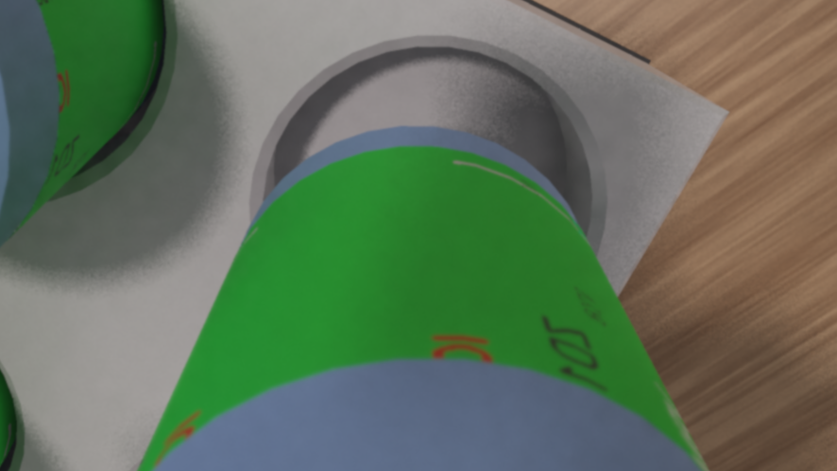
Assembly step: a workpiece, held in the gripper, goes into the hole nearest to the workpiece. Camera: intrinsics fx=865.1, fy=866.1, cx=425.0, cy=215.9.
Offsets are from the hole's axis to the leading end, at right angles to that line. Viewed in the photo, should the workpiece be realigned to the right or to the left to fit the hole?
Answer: Right
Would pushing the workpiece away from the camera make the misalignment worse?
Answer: Yes
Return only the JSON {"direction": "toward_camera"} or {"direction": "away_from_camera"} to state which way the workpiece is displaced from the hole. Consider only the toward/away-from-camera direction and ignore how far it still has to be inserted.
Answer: {"direction": "away_from_camera"}
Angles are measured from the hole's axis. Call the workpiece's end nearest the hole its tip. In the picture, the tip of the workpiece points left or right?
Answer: right
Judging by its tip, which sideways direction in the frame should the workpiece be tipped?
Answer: Left
